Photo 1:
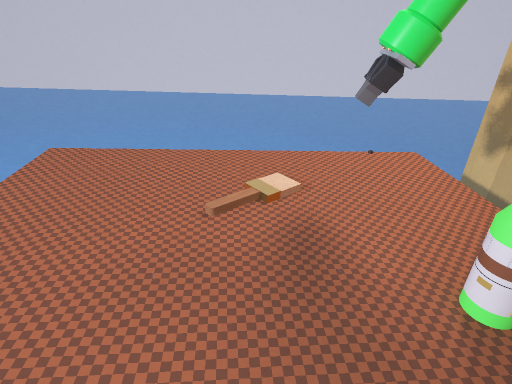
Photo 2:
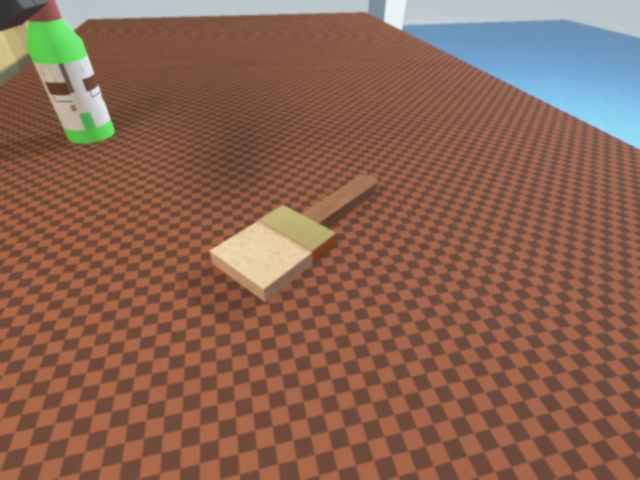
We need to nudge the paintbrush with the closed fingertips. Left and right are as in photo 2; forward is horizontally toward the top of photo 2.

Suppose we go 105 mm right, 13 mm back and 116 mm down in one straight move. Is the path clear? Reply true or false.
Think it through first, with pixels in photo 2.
Path of the gripper's tip: (22, 17) to (264, 230)
Height above the table: 147 mm to 30 mm
Nothing is in the way.
Answer: true
